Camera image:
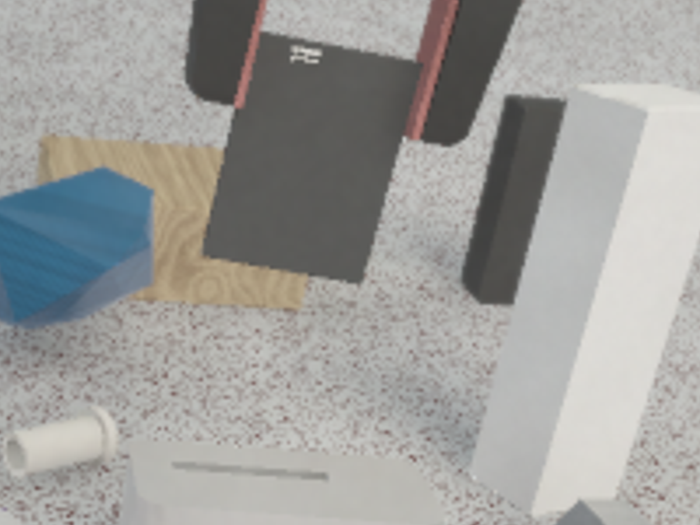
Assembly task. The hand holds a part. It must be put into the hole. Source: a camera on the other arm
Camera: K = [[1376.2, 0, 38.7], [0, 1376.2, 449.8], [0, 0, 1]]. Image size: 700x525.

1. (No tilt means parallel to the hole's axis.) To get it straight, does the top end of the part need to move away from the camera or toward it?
Toward

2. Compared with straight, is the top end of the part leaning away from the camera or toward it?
Away

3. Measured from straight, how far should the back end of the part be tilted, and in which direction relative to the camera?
6.5°, toward the camera

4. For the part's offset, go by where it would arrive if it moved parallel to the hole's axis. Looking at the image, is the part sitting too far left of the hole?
Yes

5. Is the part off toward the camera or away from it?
away

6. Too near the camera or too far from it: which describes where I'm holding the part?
Too far from it.

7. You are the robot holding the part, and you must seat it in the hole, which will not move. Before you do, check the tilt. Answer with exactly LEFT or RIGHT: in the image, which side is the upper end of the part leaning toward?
RIGHT

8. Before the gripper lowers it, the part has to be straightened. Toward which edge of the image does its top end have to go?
Left
